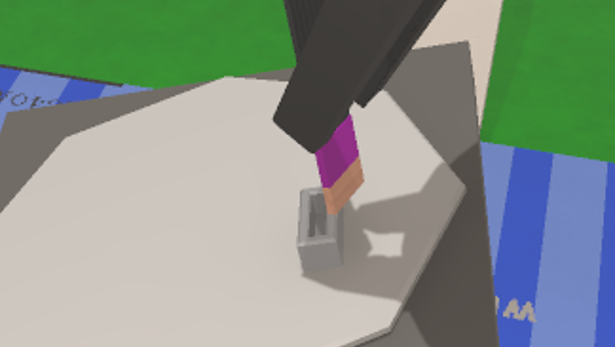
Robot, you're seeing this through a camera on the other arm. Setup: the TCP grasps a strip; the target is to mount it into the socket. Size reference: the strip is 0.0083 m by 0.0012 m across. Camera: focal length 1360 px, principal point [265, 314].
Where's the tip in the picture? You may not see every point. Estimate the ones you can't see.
[346, 197]

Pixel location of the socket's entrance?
[317, 212]

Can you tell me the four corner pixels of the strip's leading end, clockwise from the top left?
[356, 180], [364, 181], [335, 214], [328, 214]

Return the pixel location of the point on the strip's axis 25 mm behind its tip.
[310, 21]

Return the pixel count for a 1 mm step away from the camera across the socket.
4.3

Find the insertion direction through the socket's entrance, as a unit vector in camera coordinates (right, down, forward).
[0.22, 0.72, 0.66]

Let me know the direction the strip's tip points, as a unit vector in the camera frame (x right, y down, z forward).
[0.21, 0.80, 0.56]

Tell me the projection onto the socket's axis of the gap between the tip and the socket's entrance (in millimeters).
9.5 mm

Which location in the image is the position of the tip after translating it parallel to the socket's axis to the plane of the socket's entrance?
[358, 251]

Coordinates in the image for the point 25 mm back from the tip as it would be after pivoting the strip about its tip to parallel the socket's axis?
[309, 34]

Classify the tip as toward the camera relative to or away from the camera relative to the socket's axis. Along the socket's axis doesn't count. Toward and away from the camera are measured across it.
Toward

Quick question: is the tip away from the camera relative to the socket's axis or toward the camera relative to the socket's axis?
Toward

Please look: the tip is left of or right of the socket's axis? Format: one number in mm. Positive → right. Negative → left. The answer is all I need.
+4.3

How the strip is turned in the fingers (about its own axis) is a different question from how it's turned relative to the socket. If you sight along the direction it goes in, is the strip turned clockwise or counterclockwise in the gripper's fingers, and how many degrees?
Counterclockwise, 5 degrees

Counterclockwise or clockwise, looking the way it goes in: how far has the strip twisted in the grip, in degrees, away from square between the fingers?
counterclockwise, 5 degrees

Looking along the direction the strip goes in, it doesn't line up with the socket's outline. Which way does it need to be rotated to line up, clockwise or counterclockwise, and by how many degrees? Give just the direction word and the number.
counterclockwise 25

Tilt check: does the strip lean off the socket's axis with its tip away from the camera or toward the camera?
Toward

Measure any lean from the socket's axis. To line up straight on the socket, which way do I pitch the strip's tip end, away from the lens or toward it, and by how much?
Away from the lens, 8°

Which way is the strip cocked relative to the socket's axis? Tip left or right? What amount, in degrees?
Left, 1°

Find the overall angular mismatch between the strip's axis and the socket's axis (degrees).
8°
